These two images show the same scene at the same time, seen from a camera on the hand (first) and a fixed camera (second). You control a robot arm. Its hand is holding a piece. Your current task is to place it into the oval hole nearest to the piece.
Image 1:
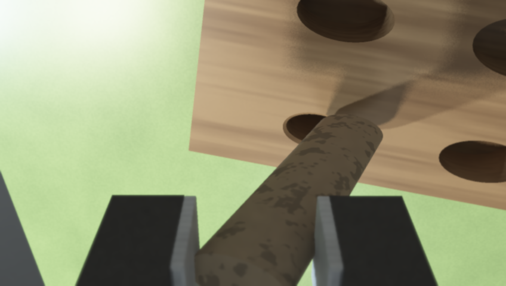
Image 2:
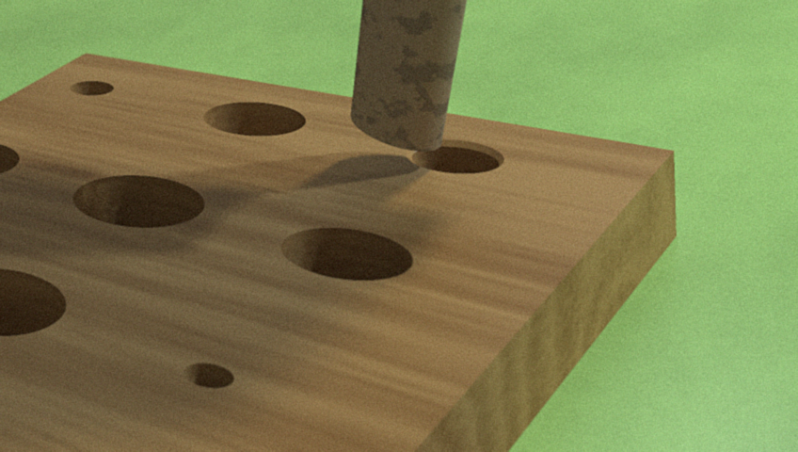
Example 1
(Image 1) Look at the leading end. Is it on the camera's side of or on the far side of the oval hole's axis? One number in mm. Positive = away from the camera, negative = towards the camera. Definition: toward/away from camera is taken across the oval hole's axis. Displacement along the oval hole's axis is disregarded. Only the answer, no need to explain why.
-3
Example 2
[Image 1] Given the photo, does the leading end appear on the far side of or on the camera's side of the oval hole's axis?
Camera's side
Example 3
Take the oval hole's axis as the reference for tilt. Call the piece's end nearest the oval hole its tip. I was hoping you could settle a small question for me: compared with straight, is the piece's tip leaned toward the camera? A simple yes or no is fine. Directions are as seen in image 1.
No
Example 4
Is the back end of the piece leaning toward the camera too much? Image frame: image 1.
Yes
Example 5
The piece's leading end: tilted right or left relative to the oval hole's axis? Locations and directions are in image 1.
Right
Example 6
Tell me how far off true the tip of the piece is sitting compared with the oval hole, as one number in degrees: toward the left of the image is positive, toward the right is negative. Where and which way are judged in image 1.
-18°
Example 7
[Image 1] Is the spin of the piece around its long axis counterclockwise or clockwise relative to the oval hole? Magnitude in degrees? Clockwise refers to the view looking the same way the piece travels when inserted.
Counterclockwise, 9 deg
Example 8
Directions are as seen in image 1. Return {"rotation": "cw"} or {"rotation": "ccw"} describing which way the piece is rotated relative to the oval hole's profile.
{"rotation": "ccw"}
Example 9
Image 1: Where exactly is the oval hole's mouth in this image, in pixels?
(316, 131)
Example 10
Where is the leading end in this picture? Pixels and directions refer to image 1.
(350, 131)
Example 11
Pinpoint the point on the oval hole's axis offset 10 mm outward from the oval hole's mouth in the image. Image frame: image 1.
(316, 147)
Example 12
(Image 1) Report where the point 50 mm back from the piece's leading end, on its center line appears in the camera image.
(285, 216)
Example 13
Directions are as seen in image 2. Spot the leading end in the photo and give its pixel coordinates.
(395, 128)
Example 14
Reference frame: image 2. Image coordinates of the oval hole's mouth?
(454, 156)
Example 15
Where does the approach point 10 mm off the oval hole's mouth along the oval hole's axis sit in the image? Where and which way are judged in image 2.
(447, 109)
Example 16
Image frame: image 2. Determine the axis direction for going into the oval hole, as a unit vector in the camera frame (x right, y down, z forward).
[0.14, 0.84, 0.52]
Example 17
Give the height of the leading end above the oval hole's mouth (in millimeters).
7 mm
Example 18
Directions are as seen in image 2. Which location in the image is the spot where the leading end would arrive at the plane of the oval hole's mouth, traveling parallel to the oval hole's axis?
(401, 163)
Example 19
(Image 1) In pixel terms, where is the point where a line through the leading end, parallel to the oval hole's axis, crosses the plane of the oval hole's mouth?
(348, 119)
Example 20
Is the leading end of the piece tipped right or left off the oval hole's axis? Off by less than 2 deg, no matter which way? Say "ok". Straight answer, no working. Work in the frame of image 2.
Left
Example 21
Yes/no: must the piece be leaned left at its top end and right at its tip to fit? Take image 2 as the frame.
yes
